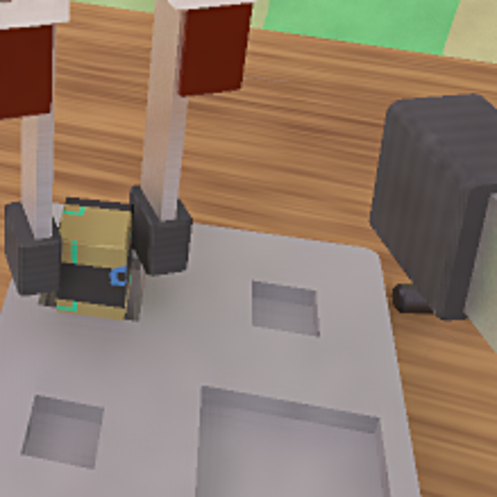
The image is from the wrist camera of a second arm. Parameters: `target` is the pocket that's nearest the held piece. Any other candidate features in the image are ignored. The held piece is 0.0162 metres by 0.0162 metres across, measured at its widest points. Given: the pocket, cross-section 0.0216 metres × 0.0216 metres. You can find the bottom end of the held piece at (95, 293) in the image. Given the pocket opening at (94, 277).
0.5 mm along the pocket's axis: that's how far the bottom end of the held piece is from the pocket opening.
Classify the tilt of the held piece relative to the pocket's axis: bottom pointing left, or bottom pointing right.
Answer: Right
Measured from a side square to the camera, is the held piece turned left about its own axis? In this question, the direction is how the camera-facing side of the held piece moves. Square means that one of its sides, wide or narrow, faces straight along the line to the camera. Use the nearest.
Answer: Yes
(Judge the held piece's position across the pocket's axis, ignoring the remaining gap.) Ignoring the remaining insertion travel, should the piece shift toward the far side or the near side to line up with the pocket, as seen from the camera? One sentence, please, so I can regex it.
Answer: It should shift toward the far side.
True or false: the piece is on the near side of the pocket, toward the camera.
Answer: True
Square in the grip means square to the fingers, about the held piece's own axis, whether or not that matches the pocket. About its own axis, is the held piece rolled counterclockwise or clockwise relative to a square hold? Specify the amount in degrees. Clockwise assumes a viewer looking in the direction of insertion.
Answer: 26° clockwise
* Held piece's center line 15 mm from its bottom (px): (94, 247)
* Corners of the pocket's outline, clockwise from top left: (59, 242), (142, 254), (133, 316), (44, 301)
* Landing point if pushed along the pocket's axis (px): (94, 294)
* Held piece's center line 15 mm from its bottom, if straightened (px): (97, 247)
